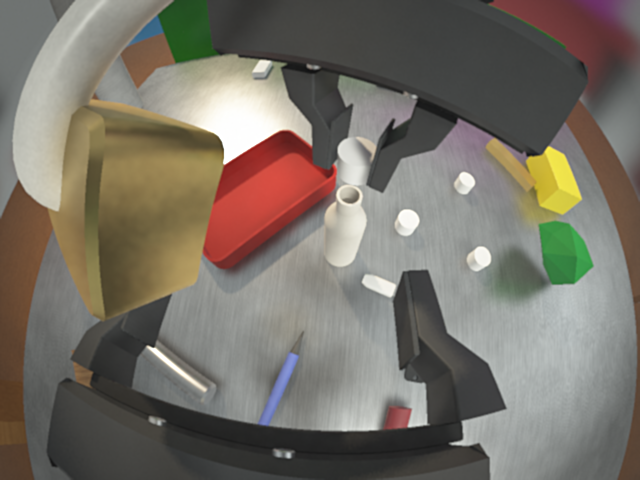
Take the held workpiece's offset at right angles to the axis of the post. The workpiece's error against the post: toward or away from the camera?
Away

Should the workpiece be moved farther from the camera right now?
No

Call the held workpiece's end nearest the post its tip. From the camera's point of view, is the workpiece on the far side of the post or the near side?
The far side

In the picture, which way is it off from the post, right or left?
right

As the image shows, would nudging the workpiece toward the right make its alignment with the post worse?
Yes
